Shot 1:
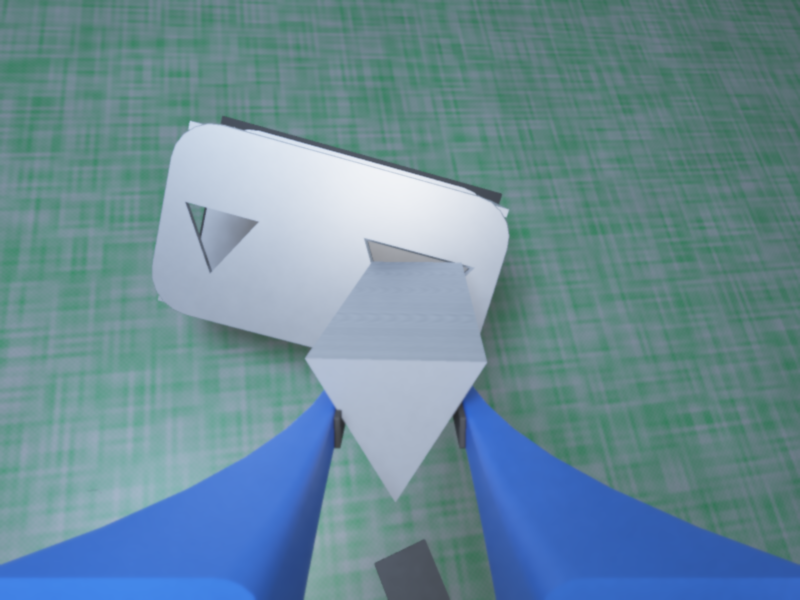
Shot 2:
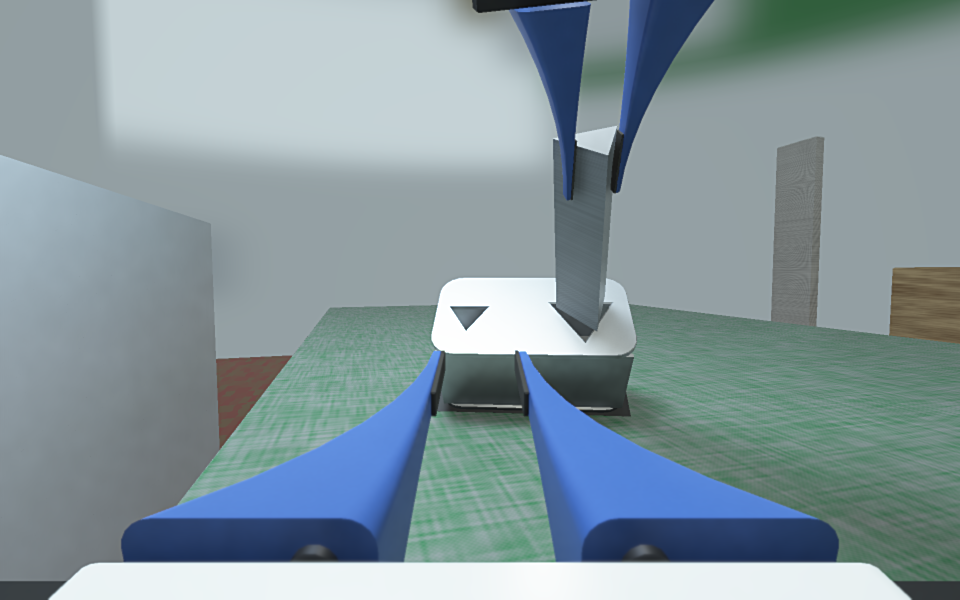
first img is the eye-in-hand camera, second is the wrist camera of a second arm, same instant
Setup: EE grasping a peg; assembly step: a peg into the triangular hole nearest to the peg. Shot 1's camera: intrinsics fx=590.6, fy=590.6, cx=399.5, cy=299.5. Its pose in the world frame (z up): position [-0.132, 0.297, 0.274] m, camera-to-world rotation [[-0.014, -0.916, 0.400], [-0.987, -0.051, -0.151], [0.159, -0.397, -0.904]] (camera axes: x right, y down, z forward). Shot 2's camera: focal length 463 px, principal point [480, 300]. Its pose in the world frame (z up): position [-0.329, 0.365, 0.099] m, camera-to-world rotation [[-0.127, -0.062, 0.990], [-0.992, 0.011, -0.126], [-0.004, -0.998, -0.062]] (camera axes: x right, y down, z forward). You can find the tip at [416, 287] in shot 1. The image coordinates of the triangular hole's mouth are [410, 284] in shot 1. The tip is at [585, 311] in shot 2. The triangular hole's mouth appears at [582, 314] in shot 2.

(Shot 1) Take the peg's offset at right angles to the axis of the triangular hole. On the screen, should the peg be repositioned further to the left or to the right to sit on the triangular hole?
It should be repositioned further to the left.
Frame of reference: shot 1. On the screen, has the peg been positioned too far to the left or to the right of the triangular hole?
It has been positioned too far to the right.
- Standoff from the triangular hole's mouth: 3 mm
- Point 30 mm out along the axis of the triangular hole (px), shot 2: [585, 279]
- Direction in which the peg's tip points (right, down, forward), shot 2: [0.12, 0.74, 0.66]
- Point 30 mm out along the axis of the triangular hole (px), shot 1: [411, 302]
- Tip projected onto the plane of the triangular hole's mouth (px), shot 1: [416, 285]
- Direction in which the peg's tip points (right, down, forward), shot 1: [0.06, -0.22, 0.97]
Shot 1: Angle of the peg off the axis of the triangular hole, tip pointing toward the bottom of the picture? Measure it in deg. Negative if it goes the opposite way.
0.9
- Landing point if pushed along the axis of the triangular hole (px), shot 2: [585, 314]
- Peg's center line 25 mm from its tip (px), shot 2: [586, 282]
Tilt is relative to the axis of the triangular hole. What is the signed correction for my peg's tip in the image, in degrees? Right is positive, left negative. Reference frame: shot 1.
-3.2°
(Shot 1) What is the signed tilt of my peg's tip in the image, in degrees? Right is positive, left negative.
3.2°
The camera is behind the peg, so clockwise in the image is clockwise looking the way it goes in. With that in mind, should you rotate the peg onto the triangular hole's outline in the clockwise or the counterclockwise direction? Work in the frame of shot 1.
Rotate it in the clockwise direction.
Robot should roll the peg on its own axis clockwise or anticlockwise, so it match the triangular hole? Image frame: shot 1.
clockwise
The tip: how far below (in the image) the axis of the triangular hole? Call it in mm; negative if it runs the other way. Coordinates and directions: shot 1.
1
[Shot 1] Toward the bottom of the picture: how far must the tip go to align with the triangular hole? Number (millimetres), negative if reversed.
-1
